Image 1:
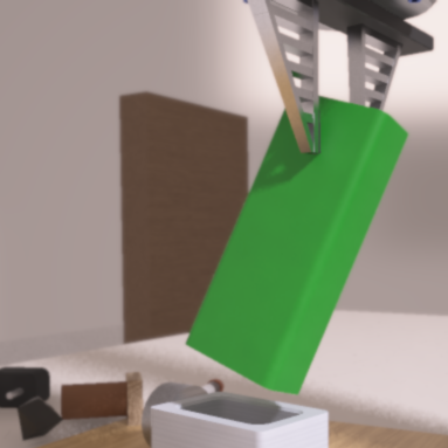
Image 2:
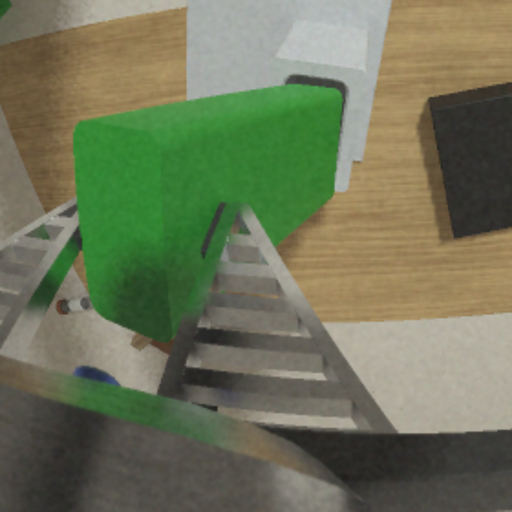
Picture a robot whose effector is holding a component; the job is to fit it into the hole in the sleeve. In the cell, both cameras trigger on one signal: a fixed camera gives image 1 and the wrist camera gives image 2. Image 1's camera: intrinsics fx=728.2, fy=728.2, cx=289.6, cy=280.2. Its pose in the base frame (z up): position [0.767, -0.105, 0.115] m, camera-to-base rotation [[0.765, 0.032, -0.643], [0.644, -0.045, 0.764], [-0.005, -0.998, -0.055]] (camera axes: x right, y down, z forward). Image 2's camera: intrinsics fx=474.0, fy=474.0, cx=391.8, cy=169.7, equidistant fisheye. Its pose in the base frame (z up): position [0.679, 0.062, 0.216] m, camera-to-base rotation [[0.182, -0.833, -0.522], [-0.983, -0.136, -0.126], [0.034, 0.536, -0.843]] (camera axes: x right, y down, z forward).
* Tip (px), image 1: (241,368)
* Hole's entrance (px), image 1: (238,409)
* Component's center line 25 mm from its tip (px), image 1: (269,300)
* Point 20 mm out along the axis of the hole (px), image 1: (237,351)
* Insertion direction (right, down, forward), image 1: [0.00, 1.00, 0.05]
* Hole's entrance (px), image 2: (310,129)
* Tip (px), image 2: (308,142)
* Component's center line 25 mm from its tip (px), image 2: (278,157)
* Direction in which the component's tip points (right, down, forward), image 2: [0.20, -0.23, 0.95]
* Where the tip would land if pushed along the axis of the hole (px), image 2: (313,124)
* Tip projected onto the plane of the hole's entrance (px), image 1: (241,410)

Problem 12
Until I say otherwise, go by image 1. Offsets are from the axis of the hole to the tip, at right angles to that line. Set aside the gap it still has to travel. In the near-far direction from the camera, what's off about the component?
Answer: It's too near the camera.

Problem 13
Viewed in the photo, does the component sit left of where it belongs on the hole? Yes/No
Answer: No

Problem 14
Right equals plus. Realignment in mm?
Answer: -1 mm

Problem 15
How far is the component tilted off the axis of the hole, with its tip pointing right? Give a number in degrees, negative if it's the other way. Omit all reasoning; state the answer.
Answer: -23.4

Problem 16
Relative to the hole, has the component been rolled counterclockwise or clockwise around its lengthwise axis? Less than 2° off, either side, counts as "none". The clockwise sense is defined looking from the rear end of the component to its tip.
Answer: Counterclockwise

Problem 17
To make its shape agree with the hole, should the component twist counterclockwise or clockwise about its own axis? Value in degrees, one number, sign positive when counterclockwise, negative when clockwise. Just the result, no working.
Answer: -5.5
